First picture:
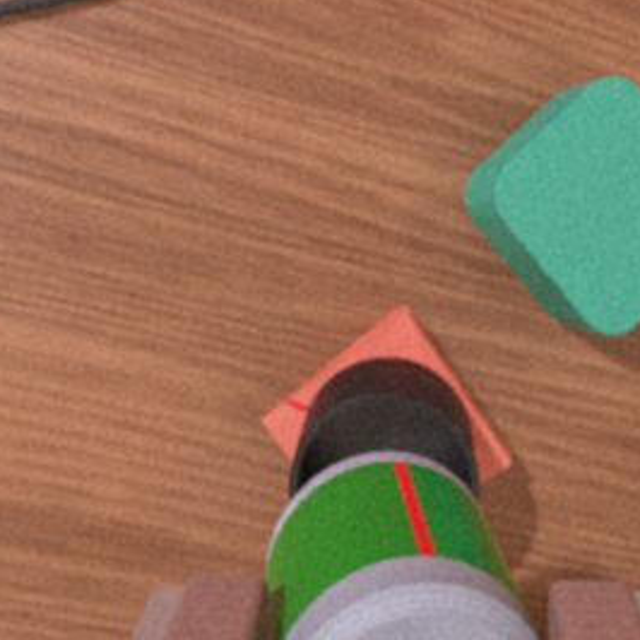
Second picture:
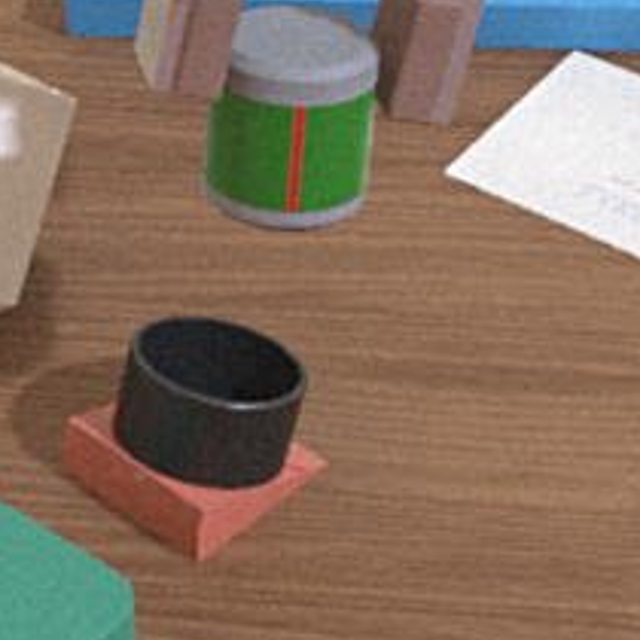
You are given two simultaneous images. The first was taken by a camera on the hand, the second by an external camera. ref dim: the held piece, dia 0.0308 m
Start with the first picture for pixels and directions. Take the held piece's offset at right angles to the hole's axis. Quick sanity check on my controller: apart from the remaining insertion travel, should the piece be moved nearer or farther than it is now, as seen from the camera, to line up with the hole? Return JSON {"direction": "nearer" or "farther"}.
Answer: {"direction": "farther"}

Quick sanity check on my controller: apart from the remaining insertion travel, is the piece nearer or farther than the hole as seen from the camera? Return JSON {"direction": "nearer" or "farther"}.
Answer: {"direction": "nearer"}

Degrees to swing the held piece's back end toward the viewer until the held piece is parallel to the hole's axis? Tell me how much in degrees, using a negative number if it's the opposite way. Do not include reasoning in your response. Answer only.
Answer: -1

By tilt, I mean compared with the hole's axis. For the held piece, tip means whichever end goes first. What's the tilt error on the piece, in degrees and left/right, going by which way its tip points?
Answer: 9° left

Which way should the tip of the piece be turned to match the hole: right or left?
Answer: Right

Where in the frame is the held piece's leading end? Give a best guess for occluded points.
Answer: (378, 554)

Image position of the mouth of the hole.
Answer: (384, 488)

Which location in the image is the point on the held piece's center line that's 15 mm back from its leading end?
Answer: (393, 626)

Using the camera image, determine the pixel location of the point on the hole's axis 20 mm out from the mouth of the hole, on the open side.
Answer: (380, 550)

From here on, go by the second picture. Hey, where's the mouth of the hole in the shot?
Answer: (219, 359)

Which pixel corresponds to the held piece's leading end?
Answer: (282, 197)

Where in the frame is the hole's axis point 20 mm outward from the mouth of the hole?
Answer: (241, 271)

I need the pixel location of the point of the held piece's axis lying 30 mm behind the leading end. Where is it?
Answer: (295, 52)

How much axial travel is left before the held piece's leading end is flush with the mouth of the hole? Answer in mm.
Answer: 43.2 mm

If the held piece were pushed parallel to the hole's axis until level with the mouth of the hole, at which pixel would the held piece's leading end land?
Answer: (231, 393)

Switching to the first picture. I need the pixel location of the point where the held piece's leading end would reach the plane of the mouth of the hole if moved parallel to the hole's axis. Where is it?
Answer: (386, 419)

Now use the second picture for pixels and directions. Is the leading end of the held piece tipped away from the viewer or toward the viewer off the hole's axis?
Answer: away

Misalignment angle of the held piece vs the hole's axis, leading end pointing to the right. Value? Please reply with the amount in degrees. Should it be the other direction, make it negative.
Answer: +8

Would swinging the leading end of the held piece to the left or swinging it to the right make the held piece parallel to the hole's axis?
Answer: left

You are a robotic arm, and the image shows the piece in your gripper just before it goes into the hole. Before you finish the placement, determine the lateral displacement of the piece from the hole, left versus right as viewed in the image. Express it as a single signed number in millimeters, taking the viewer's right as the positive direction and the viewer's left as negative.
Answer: +4.0 mm
